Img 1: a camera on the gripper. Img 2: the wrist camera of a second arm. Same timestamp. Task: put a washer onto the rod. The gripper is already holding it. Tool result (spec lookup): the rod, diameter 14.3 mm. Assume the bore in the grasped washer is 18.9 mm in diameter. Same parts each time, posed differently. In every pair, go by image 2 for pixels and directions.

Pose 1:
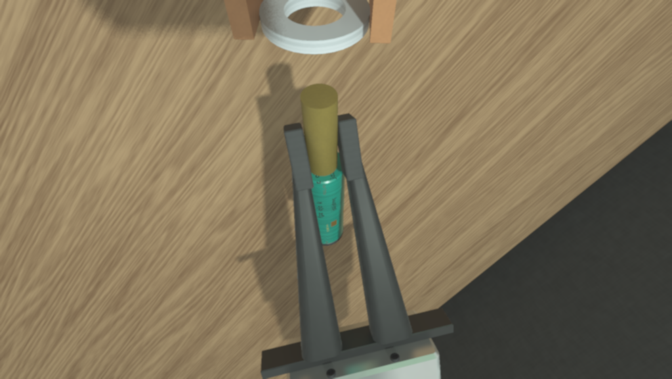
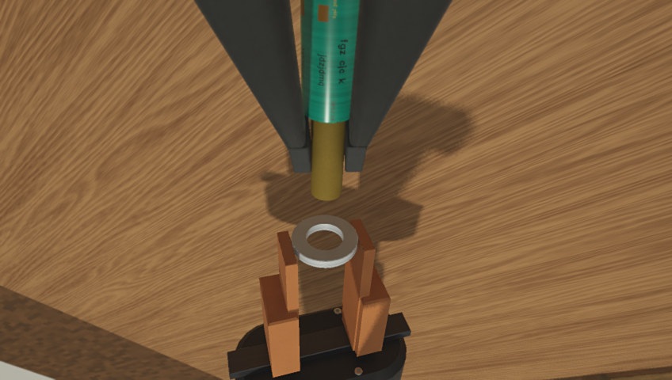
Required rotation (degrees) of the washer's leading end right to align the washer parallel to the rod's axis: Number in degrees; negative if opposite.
0
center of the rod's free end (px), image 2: (326, 190)
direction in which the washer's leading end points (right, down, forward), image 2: [0.04, -0.79, -0.61]

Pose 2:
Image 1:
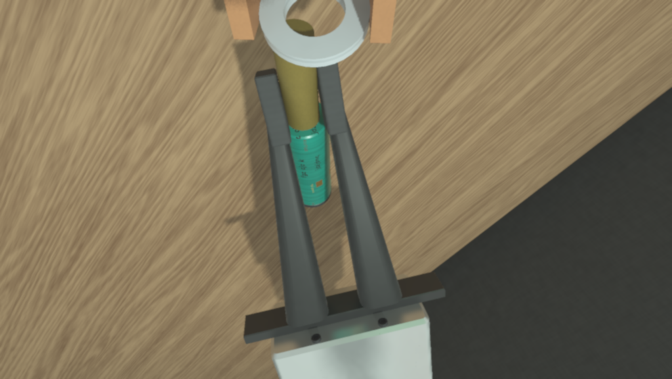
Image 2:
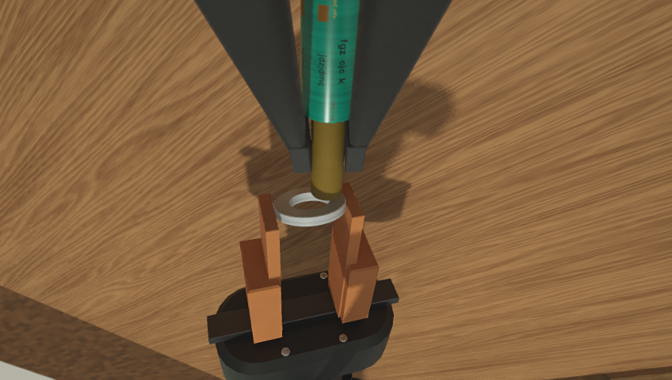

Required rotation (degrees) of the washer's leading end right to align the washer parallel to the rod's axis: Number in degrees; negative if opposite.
+5
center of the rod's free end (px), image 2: (326, 190)
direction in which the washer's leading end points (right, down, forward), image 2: [-0.05, -0.92, -0.39]

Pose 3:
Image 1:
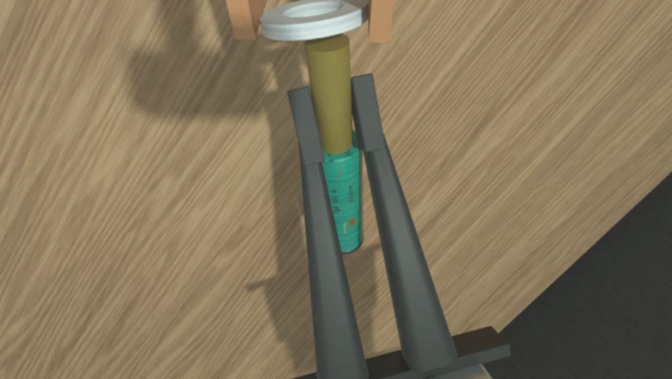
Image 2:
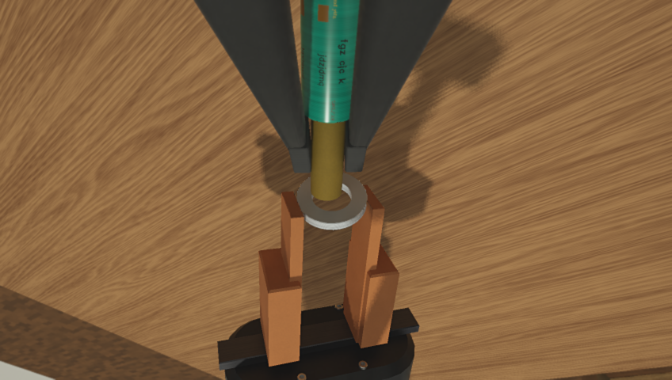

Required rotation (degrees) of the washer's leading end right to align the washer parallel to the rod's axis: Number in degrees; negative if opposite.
+2
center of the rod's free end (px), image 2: (326, 190)
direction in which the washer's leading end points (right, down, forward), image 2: [0.01, -0.68, -0.73]

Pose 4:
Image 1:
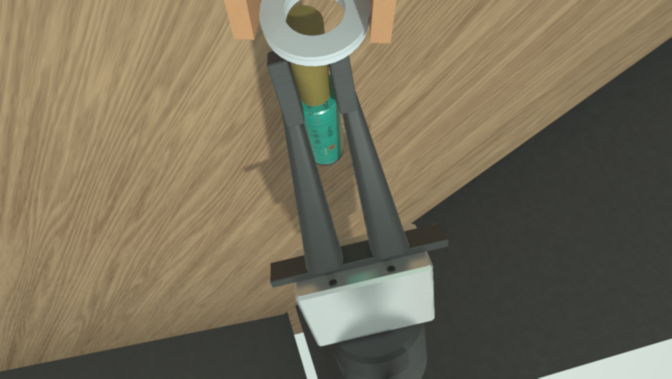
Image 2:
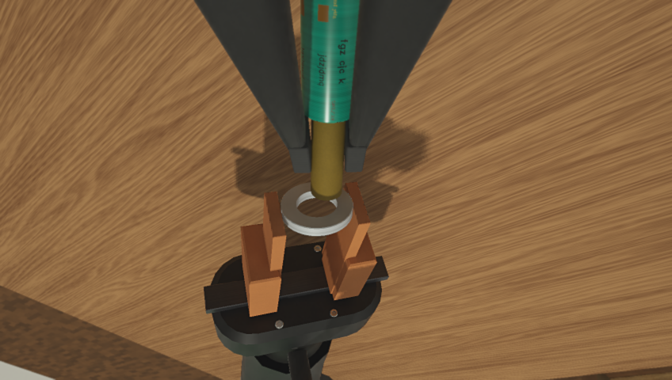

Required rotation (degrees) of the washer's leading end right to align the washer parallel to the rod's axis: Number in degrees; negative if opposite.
+1
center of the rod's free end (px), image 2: (326, 190)
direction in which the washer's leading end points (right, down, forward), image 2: [0.03, -0.79, -0.61]

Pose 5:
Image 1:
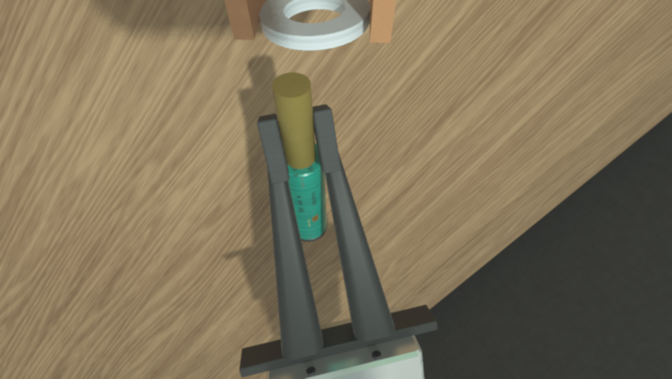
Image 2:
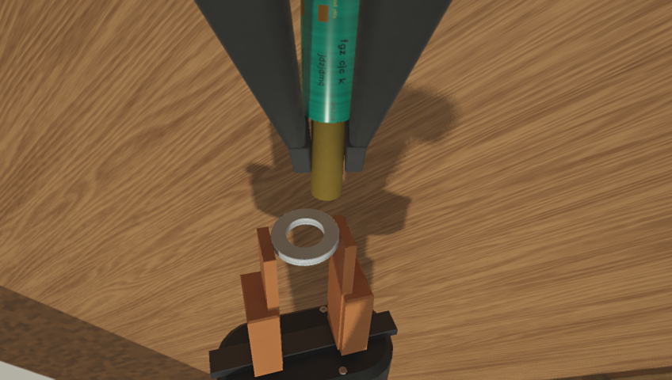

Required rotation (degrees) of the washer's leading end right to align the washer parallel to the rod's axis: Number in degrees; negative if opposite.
+2
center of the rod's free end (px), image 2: (326, 190)
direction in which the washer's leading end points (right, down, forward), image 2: [0.01, -0.73, -0.68]
